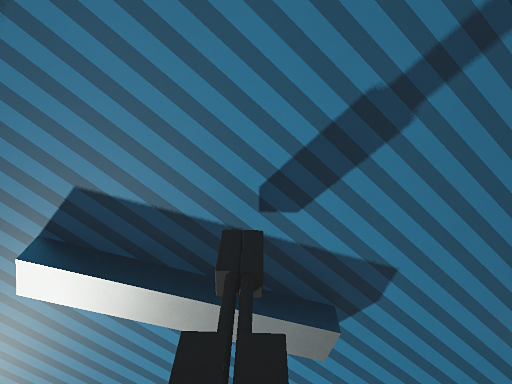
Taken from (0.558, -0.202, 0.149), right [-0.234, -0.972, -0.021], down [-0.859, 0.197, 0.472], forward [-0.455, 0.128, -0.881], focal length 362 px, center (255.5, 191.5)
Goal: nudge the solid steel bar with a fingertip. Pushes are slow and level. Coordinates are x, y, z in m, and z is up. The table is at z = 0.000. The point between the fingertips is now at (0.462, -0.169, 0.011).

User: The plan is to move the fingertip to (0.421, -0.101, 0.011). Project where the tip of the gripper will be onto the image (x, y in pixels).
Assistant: (139, 324)

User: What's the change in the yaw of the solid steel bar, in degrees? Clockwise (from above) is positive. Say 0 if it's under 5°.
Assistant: -17
